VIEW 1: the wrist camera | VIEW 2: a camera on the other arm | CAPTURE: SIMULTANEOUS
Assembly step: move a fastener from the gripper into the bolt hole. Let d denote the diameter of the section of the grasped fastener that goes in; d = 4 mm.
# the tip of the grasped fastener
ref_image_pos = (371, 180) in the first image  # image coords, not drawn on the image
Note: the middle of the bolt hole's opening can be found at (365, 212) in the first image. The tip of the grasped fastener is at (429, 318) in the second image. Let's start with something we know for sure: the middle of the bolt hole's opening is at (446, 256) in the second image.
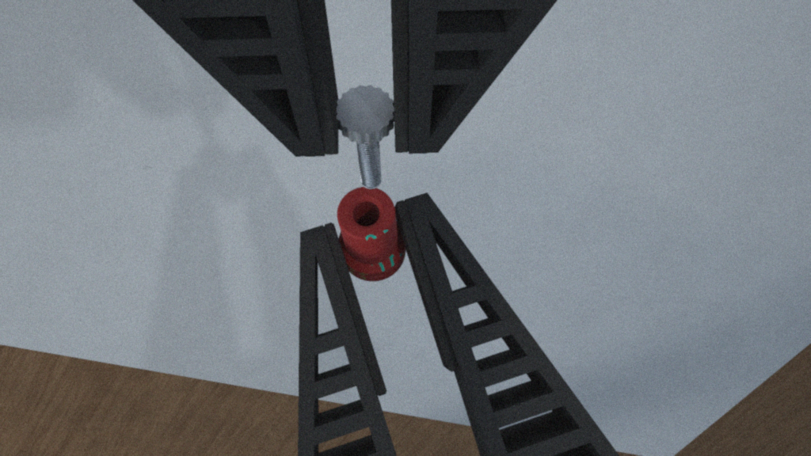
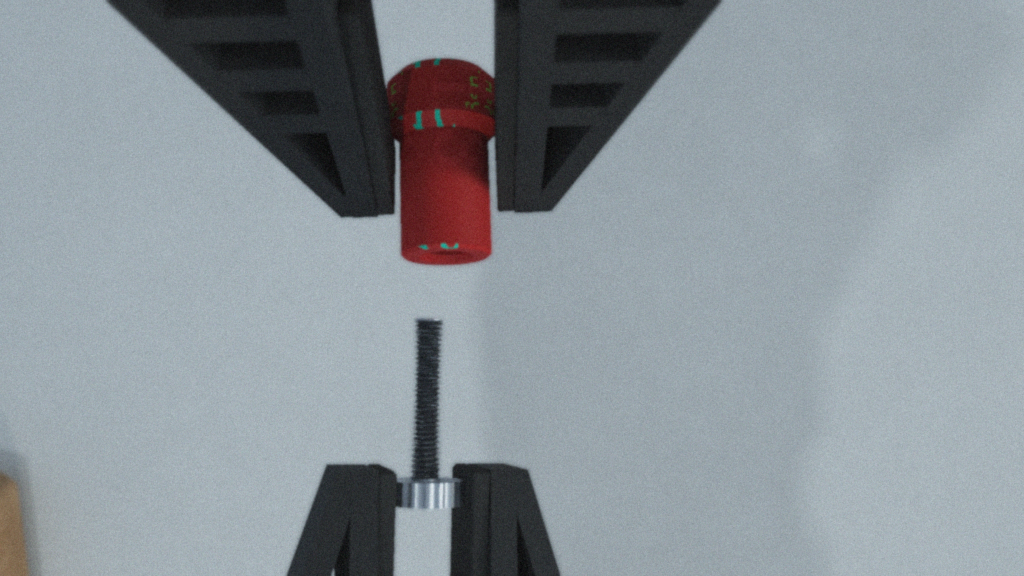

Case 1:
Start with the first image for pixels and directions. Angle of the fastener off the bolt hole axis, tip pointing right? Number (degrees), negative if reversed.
-2
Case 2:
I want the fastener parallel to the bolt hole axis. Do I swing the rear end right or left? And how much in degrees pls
2 degrees left
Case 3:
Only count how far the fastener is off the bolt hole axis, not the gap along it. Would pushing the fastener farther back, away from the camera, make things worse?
Yes
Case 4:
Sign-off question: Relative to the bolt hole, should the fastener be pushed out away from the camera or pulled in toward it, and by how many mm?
In toward the camera, 3.1 mm
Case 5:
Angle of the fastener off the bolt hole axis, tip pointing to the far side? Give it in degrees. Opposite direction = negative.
-5
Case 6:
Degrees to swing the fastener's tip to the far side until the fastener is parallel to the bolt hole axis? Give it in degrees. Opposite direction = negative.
5
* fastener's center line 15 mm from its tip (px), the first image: (367, 136)
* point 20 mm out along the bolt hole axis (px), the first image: (357, 167)
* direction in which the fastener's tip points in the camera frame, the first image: [0.00, 0.44, 0.90]
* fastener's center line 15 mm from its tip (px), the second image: (426, 438)
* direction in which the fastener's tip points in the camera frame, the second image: [0.02, -0.99, 0.11]
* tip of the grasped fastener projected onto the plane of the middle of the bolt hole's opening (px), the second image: (428, 262)
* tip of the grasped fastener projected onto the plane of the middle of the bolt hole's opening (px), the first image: (373, 196)
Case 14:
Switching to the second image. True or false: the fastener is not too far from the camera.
False
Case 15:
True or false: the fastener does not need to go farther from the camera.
True
